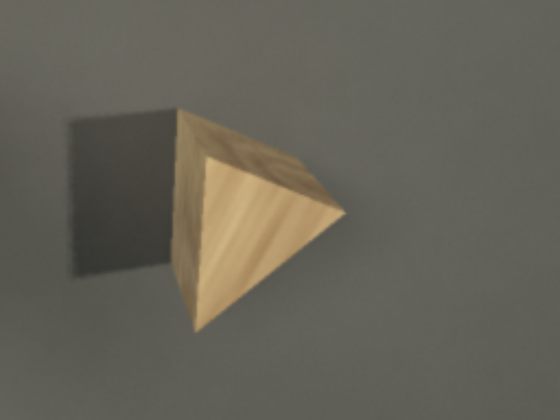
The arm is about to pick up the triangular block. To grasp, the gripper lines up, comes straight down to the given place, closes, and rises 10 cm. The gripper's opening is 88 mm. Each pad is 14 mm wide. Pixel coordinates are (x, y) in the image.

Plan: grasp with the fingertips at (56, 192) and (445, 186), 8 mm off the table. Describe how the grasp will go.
It's held firmly, and lifts cleanly.
